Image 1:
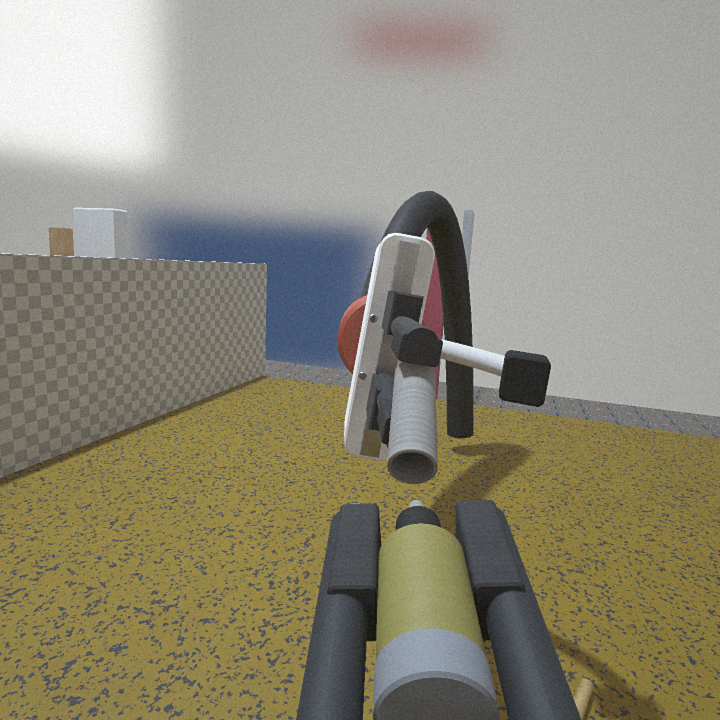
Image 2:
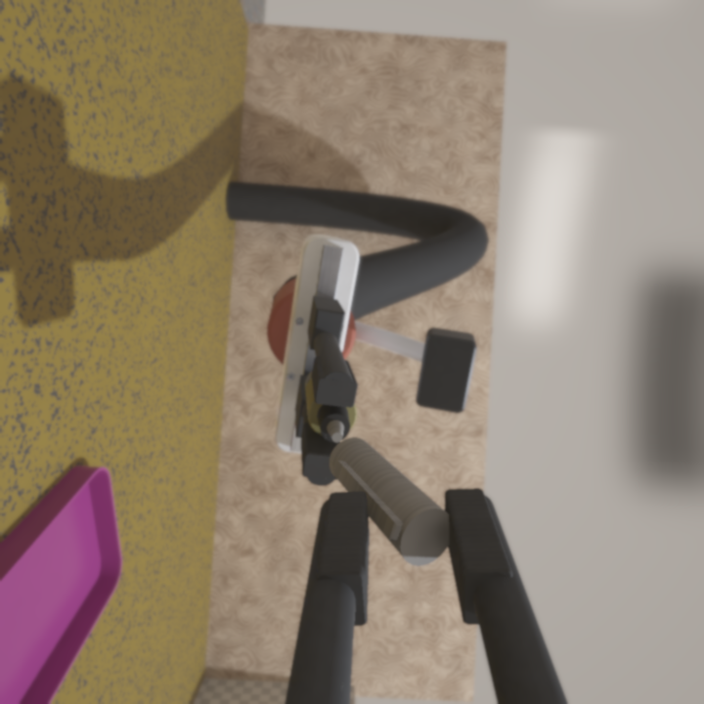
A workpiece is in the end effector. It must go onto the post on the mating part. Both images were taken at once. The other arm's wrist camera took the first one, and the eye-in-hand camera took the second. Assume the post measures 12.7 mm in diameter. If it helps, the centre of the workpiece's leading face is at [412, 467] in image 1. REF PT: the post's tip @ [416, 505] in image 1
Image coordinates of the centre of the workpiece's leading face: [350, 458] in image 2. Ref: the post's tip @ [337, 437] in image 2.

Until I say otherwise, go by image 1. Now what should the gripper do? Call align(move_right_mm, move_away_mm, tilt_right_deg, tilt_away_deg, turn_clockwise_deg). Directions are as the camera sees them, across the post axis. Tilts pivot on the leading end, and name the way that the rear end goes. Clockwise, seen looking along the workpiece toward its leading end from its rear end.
align(0.1, 3.1, -5, 17, 0)
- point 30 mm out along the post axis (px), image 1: [411, 451]
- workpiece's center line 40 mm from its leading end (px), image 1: [414, 385]
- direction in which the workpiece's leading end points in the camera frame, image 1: [-0.11, 0.56, -0.82]
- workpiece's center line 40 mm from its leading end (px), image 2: [413, 523]
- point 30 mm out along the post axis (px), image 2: [346, 481]
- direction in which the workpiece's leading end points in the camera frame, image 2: [-0.42, -0.20, 0.89]
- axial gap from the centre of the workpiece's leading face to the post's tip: 14.7 mm
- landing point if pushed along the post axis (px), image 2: [345, 439]
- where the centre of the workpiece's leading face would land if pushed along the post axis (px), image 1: [414, 496]
